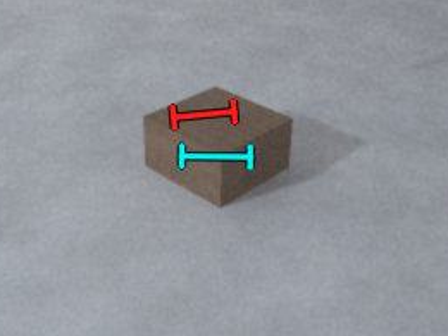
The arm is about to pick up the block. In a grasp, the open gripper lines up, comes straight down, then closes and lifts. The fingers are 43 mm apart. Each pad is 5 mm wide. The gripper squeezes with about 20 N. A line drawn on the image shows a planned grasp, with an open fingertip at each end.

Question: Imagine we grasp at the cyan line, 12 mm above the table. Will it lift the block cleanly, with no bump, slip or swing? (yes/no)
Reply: no
